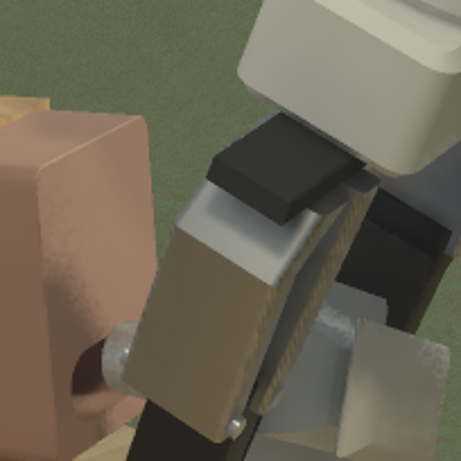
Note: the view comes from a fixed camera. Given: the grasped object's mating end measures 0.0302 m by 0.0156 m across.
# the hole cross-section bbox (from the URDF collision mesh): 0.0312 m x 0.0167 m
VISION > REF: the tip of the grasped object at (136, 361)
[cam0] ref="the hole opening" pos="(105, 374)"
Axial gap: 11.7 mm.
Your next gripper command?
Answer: Swing the grasped object's tail end 4 deg away from the camera, pivoting on its tip. Turn it 26 deg counterclockwise, as seen from its tail end. Shift the grasped object 3.8 mm down in the image and 8.1 mm away from the camera. Then push it straight in.
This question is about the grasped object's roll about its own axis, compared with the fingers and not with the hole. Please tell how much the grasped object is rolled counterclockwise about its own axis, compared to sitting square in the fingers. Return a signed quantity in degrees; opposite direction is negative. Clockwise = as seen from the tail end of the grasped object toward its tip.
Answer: -31
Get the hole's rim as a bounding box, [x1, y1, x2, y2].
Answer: [71, 328, 139, 422]
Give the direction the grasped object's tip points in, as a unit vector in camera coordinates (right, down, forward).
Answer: [-0.79, -0.08, 0.61]
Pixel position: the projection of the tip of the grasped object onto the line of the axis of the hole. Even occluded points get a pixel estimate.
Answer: (152, 380)
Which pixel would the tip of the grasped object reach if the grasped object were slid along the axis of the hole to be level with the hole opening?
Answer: (89, 355)
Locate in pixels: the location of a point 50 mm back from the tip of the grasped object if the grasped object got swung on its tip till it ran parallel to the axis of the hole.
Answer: (348, 385)
